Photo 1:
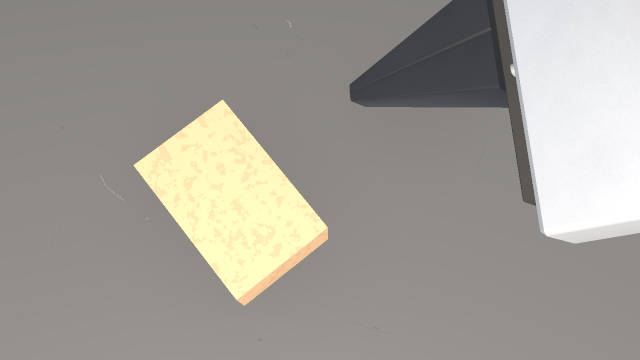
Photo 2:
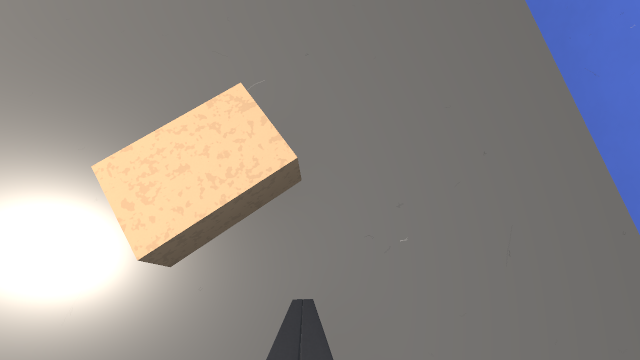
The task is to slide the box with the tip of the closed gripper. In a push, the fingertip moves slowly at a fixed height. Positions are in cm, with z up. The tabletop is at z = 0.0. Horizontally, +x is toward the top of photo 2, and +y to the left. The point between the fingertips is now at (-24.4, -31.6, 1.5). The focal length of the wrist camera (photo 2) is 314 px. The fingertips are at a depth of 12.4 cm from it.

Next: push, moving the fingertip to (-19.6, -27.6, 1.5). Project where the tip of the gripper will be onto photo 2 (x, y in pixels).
(217, 191)

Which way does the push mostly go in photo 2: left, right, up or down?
up

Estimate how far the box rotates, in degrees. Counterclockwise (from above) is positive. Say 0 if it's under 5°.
0

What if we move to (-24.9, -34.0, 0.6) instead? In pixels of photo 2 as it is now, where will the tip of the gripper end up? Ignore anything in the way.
(362, 317)

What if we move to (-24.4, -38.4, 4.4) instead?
(522, 308)
